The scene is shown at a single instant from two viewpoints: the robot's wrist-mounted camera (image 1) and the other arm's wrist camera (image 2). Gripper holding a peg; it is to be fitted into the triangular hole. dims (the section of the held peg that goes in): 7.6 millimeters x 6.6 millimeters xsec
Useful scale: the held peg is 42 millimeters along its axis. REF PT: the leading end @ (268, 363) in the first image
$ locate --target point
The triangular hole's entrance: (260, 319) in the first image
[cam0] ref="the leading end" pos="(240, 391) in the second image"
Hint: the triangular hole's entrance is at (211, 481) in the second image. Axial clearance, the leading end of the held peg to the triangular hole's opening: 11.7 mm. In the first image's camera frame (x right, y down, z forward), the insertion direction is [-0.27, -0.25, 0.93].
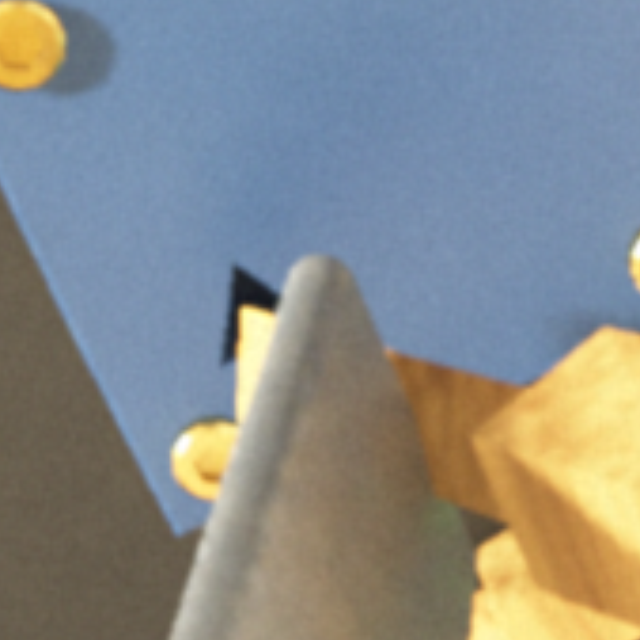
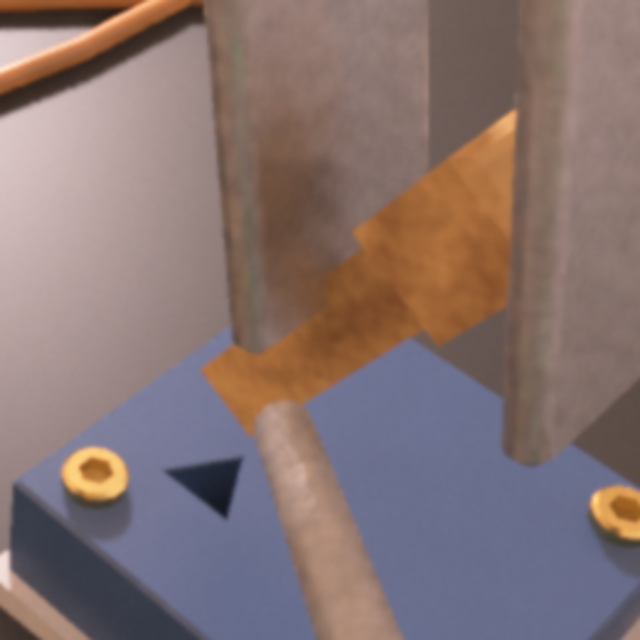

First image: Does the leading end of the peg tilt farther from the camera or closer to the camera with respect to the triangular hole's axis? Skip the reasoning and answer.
Farther
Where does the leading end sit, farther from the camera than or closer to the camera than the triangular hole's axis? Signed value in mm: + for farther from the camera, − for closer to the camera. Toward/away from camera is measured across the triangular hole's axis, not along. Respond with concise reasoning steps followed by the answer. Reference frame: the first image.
The first image: leading end at (268, 363), triangular hole at (260, 319)
The second image: leading end at (240, 391), triangular hole at (211, 481)
Let g be the gap along the axis, d the offset away from the first image's camera, and s the offset to the right in the first image
s ≈ -0.2 mm
In the first image it looks 3.0 mm out along the axis: 0.39 g + 0.92 d = 3.0
In the second image it looks 8.6 mm out along the axis: 0.65 g - 0.57 d - 0.5 s = 8.6
Solving: g = 11.6 mm, d = -1.7 mm
Final answer: -1.7
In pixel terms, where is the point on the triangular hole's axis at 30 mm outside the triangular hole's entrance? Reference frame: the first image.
(313, 514)
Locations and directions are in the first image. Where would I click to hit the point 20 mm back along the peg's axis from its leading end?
(454, 423)
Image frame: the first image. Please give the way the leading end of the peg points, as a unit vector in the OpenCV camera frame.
[-0.67, -0.05, 0.74]
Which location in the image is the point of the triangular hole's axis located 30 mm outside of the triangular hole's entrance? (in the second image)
(259, 247)
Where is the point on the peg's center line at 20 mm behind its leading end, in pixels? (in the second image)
(361, 308)
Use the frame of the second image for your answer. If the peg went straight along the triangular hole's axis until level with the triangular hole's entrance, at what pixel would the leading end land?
(223, 473)
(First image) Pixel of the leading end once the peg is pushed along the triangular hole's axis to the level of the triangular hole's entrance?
(251, 299)
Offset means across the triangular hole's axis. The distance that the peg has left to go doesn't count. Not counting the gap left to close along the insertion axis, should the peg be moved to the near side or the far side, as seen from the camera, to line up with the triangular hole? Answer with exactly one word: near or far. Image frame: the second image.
near
